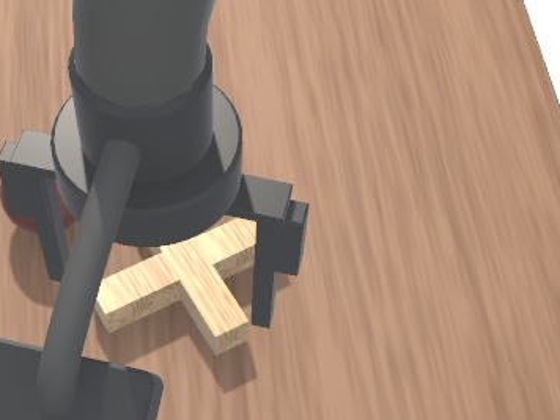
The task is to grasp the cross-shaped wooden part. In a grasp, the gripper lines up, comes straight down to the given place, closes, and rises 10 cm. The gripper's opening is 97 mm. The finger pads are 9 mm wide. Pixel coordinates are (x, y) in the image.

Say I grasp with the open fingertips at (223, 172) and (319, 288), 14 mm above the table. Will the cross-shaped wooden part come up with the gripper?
Yes.
